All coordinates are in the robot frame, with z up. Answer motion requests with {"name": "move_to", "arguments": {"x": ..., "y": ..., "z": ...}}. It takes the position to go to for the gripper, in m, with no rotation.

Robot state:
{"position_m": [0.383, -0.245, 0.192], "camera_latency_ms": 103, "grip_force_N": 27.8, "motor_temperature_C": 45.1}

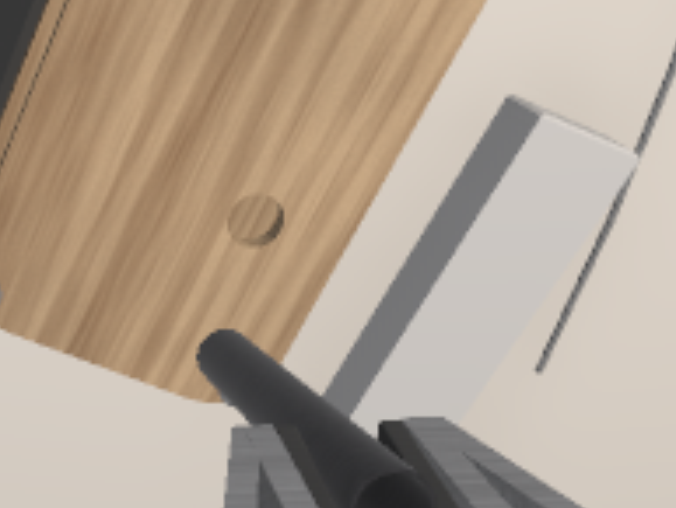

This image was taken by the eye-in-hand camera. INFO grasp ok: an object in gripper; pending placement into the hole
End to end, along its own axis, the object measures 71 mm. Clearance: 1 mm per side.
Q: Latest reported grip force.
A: 27.8 N

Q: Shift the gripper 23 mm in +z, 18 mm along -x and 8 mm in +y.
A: {"name": "move_to", "arguments": {"x": 0.365, "y": -0.237, "z": 0.215}}
